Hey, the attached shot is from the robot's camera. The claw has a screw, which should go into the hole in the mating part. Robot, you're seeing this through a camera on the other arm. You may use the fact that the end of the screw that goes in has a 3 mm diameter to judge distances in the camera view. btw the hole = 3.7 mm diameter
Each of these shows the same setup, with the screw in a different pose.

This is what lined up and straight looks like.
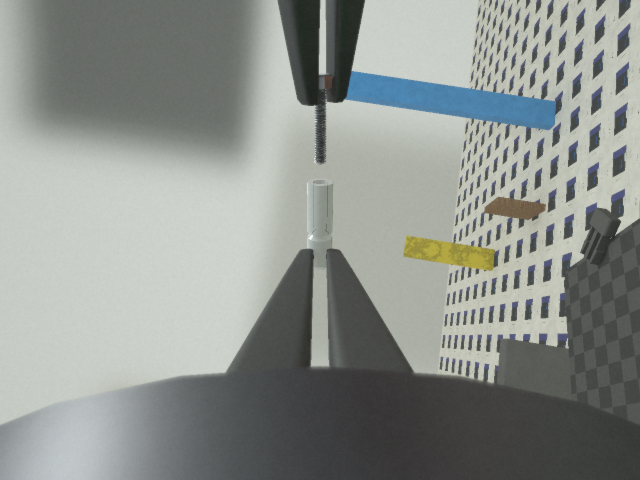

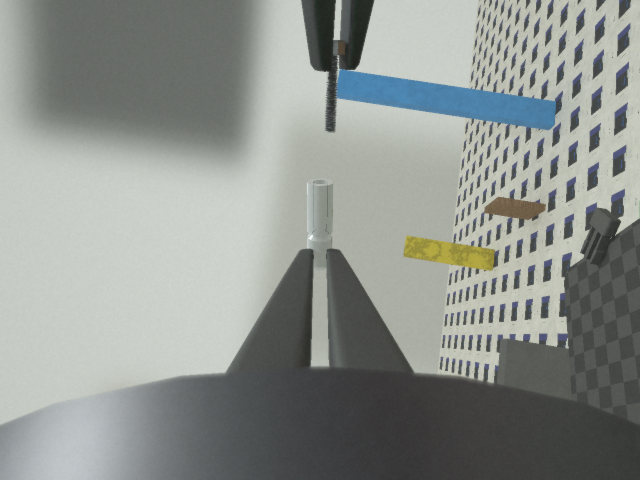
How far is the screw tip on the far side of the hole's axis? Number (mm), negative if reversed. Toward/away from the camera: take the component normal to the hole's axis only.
3
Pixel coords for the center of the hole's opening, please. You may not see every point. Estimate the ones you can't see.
(320, 182)
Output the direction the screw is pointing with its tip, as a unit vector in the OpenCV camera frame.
[-0.04, 0.93, 0.38]
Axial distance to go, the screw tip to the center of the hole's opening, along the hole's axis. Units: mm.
12 mm

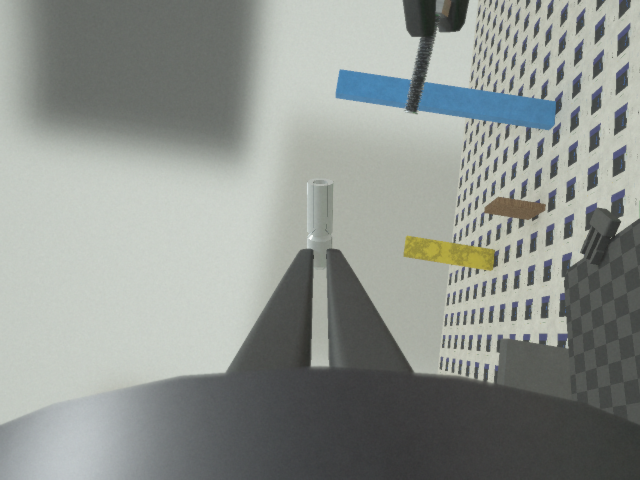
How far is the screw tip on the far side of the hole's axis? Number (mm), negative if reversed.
-19
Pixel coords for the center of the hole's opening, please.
(320, 182)
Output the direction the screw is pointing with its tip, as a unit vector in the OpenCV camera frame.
[-0.18, 0.95, 0.25]
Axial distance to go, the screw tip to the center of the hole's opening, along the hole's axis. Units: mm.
20 mm

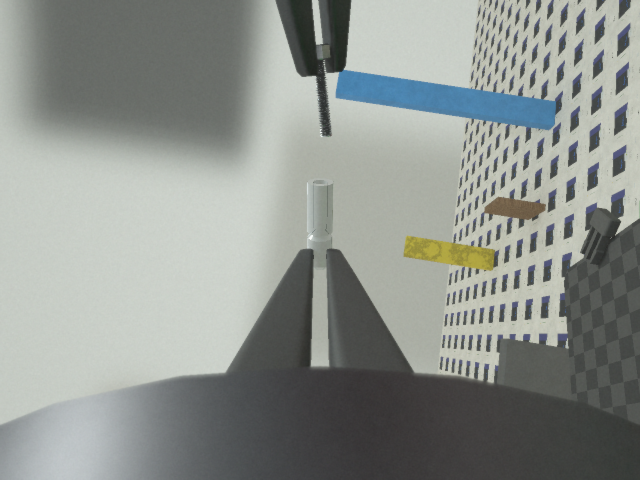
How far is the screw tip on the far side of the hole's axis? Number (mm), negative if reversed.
1
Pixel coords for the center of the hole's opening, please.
(320, 182)
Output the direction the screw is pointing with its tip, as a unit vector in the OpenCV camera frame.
[0.10, 0.92, 0.37]
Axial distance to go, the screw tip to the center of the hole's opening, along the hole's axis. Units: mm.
11 mm

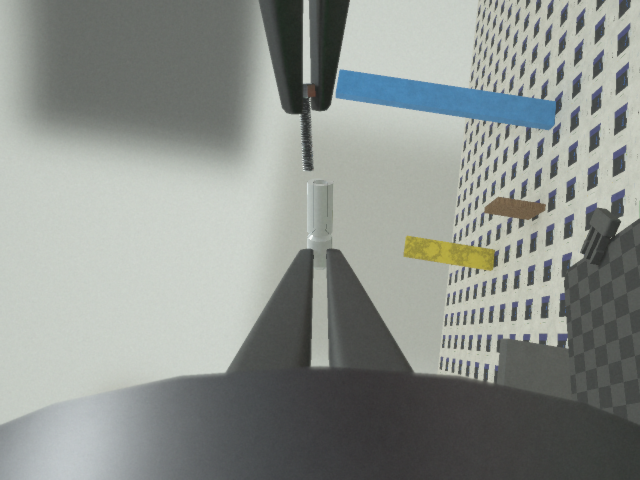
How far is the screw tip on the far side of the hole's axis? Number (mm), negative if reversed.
1
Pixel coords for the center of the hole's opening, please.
(320, 182)
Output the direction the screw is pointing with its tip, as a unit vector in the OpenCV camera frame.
[0.05, 0.93, 0.35]
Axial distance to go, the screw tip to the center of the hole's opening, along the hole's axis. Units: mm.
3 mm

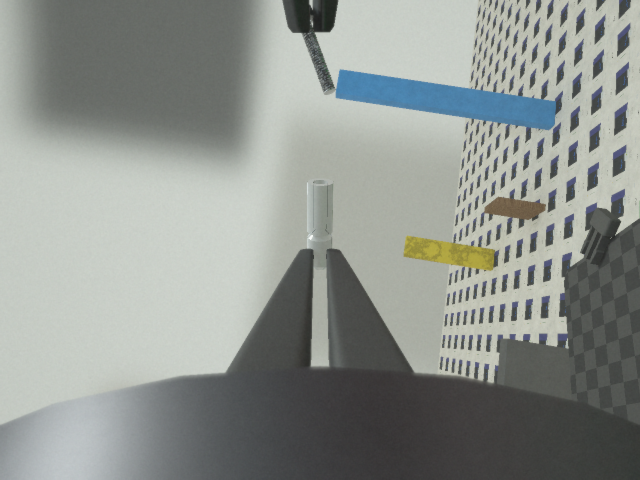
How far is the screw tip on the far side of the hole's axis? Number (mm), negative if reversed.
-3
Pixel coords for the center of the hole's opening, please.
(320, 182)
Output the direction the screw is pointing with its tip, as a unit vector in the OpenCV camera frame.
[0.34, 0.94, -0.07]
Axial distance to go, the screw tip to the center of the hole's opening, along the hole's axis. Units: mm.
22 mm

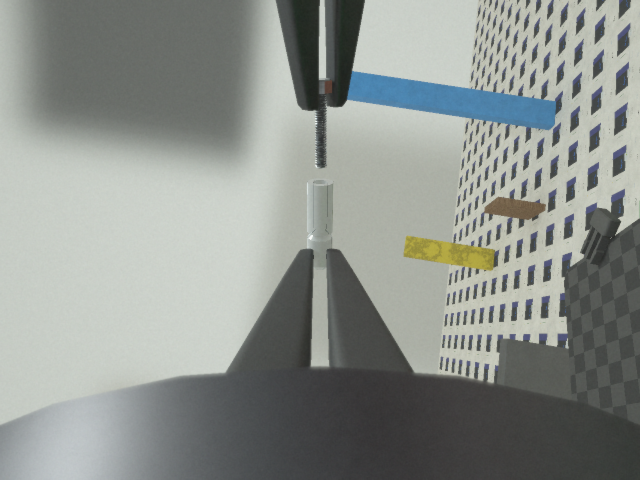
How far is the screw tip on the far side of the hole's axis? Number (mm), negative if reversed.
0
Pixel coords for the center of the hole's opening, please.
(320, 182)
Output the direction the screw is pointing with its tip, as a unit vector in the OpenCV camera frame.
[0.01, 0.91, 0.41]
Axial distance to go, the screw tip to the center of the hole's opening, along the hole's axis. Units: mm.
4 mm

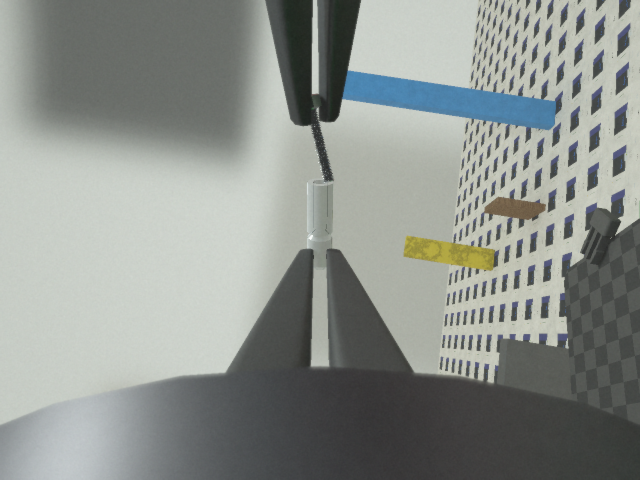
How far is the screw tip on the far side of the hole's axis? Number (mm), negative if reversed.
-3
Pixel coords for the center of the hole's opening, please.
(320, 182)
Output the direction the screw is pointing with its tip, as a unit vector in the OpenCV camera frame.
[0.25, 0.95, 0.20]
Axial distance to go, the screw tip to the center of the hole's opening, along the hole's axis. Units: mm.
1 mm
